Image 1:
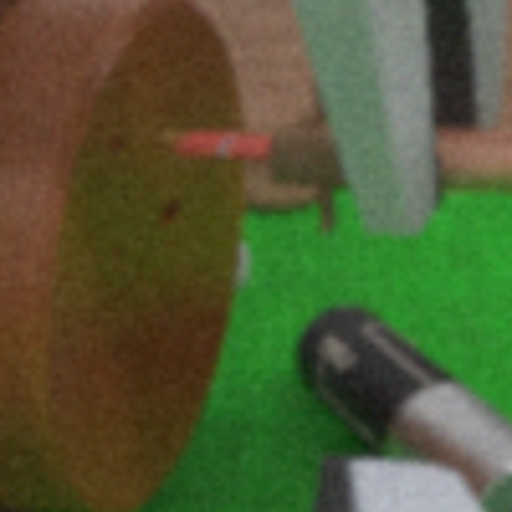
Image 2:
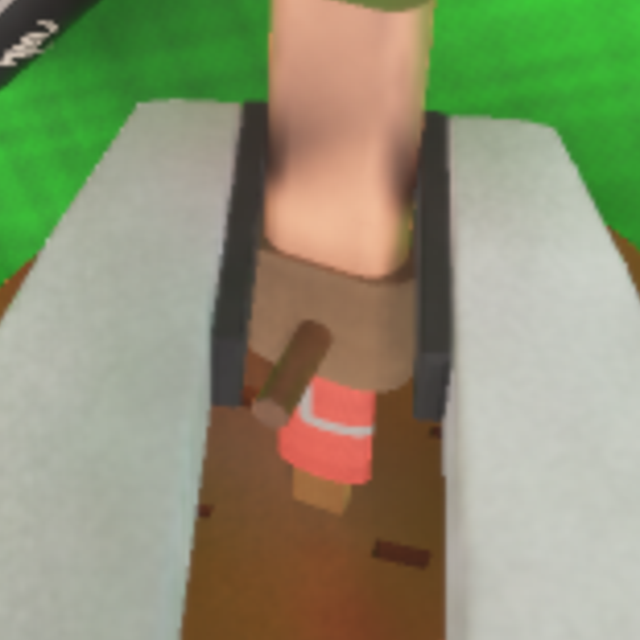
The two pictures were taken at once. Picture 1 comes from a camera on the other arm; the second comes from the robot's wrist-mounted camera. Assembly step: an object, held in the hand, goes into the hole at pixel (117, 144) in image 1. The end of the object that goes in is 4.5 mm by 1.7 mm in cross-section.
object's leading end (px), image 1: (160, 142)
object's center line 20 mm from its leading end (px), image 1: (295, 149)
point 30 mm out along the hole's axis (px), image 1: (339, 167)
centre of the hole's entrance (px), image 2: (401, 554)
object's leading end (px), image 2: (321, 499)
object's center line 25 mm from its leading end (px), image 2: (333, 295)
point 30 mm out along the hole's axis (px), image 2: (384, 273)
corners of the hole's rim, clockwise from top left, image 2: (376, 539), (432, 551), (426, 569), (369, 557)
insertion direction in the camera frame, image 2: [0.09, 0.85, 0.53]
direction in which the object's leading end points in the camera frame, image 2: [-0.01, 0.78, 0.63]
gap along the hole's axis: 3 mm
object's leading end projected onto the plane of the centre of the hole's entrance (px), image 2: (323, 525)
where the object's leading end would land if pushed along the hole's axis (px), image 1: (139, 139)

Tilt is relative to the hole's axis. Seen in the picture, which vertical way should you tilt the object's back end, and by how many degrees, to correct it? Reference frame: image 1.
Down, 2°

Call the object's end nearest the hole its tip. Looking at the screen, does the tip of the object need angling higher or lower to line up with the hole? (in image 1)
Higher

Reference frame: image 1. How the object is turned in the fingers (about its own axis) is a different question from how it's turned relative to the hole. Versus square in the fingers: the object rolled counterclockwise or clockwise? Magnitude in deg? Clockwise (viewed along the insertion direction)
19° clockwise

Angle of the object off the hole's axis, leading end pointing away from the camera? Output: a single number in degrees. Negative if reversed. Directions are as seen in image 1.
9

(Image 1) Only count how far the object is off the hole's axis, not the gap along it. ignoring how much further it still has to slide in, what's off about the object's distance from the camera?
it's too far

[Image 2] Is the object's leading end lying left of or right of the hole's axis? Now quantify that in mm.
6 mm left
